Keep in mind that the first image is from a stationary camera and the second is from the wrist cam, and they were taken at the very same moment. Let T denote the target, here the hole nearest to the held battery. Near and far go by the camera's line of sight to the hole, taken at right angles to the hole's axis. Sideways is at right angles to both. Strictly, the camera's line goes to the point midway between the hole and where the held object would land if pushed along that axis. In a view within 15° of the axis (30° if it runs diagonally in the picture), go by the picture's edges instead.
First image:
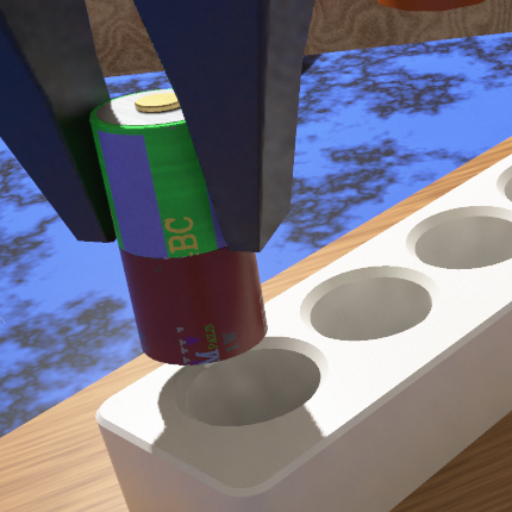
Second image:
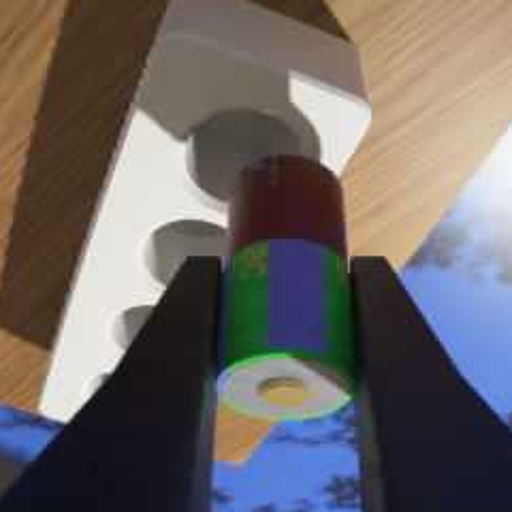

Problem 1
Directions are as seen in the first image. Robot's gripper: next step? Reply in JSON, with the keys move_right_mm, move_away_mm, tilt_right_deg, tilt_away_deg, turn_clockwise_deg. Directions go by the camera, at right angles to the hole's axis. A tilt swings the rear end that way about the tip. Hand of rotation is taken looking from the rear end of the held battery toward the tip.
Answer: {"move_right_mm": 6.9, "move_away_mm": -7.7, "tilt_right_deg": -4, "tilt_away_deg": -5, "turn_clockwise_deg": 0}
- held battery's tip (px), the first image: (205, 336)
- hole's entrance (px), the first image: (251, 378)
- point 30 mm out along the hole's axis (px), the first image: (220, 256)
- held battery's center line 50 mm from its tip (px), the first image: (160, 106)
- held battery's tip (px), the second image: (286, 195)
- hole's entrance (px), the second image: (243, 165)
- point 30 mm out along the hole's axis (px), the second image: (237, 254)
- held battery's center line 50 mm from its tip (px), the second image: (285, 390)
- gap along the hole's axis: 8.1 mm
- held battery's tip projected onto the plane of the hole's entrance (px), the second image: (286, 173)
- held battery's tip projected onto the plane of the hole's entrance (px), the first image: (214, 368)

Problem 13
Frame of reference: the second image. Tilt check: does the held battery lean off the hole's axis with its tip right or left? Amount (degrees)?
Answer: 0°
